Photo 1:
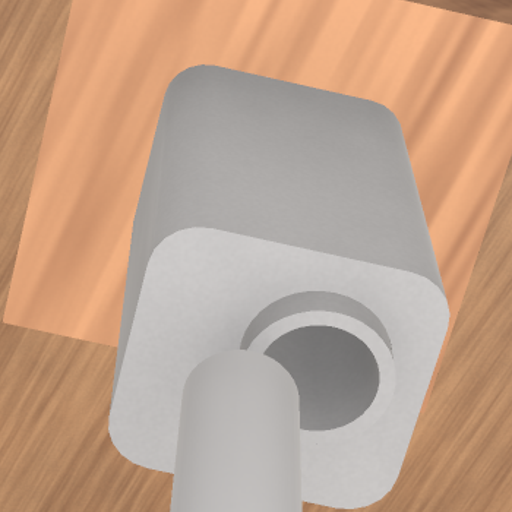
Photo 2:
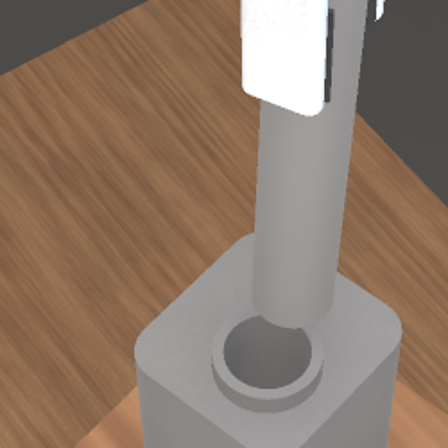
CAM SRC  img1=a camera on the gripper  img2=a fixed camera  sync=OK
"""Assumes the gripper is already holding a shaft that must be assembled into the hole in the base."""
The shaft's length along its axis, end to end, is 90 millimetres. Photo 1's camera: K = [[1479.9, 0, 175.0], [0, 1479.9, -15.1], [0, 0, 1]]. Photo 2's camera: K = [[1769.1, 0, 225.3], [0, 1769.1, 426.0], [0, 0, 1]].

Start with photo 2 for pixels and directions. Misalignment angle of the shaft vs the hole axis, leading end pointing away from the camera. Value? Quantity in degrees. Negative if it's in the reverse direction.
-1
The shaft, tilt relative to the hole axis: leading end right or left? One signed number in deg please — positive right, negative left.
-2
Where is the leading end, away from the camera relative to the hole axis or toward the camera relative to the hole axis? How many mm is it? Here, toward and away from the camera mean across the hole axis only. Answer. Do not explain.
9.5 mm away
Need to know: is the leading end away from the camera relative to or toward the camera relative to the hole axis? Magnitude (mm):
9.5 mm away
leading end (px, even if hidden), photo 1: (240, 392)
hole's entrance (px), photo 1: (317, 378)
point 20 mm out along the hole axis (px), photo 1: (327, 472)
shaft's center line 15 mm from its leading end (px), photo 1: (238, 461)
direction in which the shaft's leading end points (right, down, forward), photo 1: [0.06, -0.31, 0.95]
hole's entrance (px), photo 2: (267, 351)
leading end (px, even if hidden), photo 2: (292, 301)
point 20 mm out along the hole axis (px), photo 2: (268, 290)
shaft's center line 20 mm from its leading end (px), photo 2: (297, 236)
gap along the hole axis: 3.2 mm
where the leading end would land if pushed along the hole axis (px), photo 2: (291, 310)
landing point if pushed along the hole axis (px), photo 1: (240, 378)
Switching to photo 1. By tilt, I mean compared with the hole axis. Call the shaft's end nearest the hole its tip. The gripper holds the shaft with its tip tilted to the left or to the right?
The tip is tilted to the right.
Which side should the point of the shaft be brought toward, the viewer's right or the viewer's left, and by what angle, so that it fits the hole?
The viewer's left, 2°
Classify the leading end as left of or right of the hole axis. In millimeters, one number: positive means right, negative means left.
-10.5
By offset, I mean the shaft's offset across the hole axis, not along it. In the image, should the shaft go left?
No
